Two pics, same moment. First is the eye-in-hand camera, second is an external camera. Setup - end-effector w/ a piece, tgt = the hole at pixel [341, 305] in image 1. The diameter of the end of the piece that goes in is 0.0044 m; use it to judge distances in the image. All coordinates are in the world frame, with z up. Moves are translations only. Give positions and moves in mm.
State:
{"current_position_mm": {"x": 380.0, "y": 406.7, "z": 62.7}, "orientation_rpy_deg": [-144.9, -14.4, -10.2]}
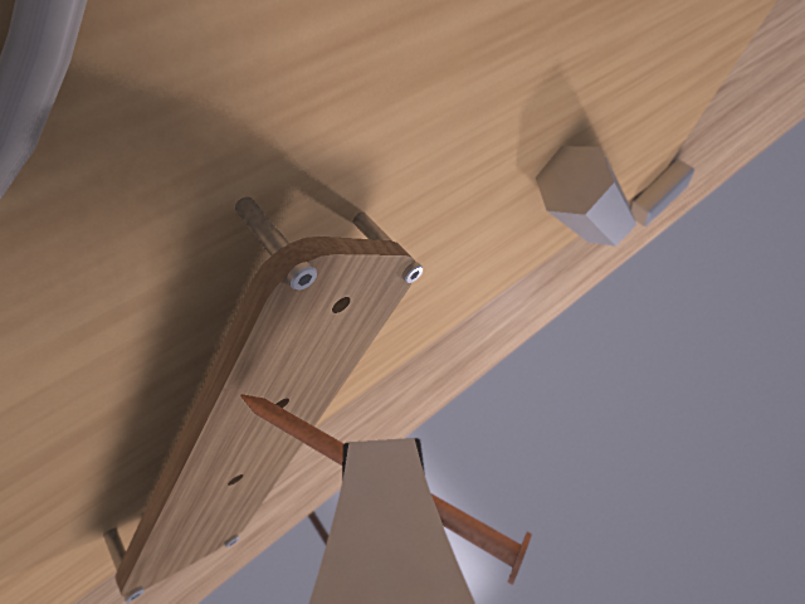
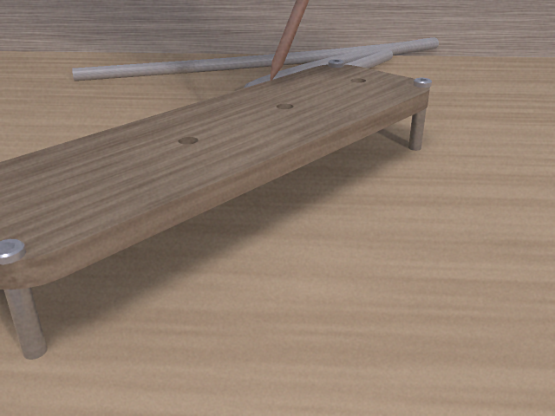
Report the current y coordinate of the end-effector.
406.7 mm
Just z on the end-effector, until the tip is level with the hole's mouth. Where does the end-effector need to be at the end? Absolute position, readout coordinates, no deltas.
{"x": 380.0, "y": 406.7, "z": 60.8}
